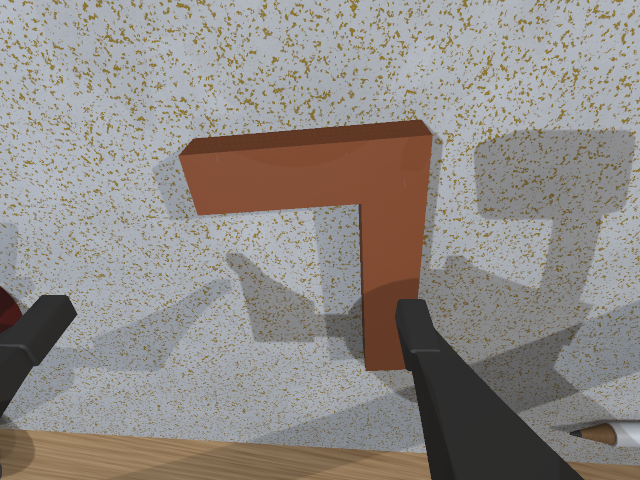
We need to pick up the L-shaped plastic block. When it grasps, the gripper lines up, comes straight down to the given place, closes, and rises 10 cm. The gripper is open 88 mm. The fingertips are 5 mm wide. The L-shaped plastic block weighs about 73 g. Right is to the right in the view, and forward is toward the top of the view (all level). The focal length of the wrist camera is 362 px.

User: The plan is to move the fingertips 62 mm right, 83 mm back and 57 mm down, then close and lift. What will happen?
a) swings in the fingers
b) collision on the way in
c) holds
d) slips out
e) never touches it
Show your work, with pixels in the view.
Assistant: Open fingertips: (311, 341) and (477, 343)
Their height above the table: 10 mm
Way in: clear.
The fingers overlap it by 8 mm from their tips.
Width at the pads: 24 mm
Once gripped, the pads press on it about 5° from head-on.
Weight: about 73 g
Center of mass: (355, 239), 68 mm horizontally from the middle of where it's gripped
The pads can hold that.
Answer: c
